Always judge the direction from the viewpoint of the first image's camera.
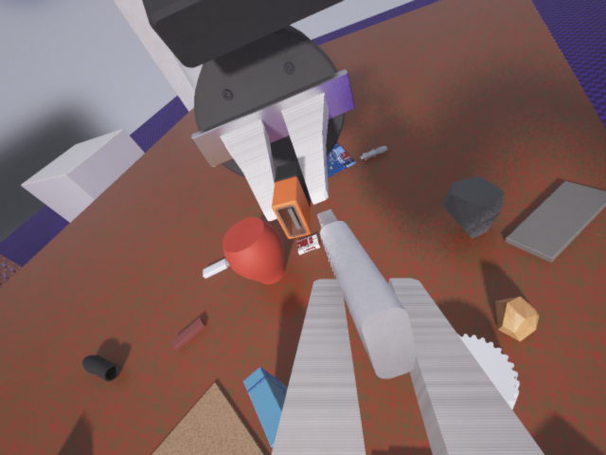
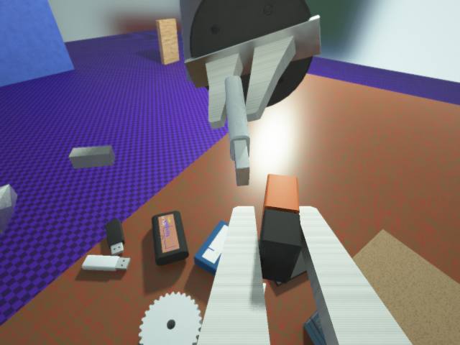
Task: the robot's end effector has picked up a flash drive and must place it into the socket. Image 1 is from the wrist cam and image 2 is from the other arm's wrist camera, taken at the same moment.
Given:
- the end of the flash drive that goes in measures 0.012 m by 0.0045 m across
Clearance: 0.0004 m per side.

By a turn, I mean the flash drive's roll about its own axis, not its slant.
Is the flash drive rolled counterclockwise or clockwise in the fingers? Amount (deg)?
Counterclockwise, 18°
